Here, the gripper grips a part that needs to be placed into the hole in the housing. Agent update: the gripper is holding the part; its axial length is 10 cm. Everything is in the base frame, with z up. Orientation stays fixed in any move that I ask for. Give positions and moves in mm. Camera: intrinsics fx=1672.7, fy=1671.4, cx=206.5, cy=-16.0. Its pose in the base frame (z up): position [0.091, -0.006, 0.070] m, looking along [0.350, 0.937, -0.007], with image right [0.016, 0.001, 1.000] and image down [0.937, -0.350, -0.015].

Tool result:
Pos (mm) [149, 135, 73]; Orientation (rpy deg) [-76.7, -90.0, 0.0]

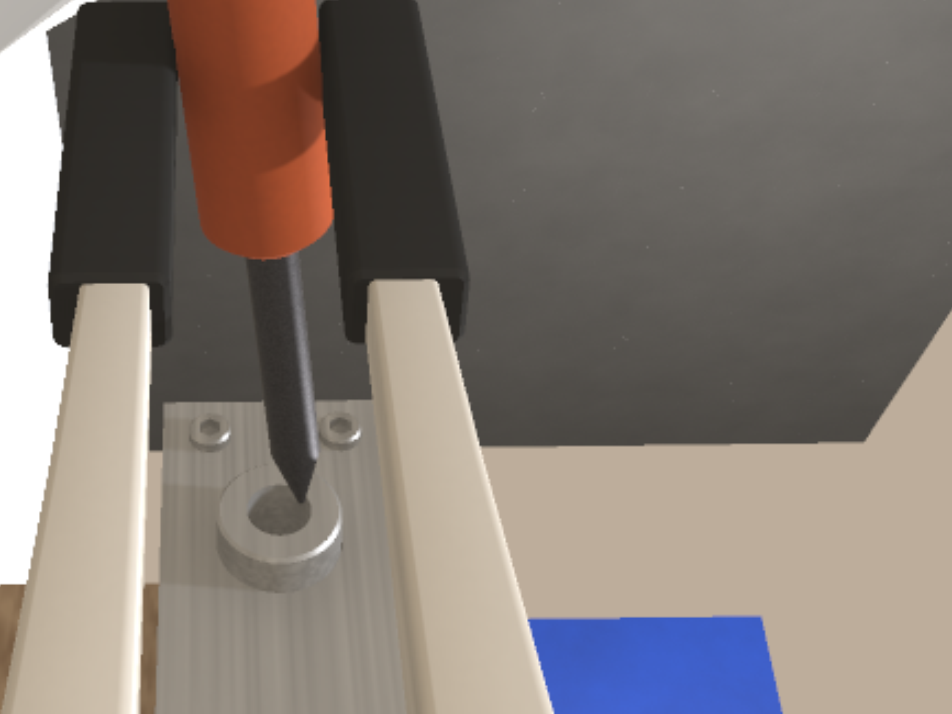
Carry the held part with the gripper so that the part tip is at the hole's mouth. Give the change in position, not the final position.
[2, 2, -2]
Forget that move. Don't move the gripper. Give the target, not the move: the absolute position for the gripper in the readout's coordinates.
[149, 135, 73]
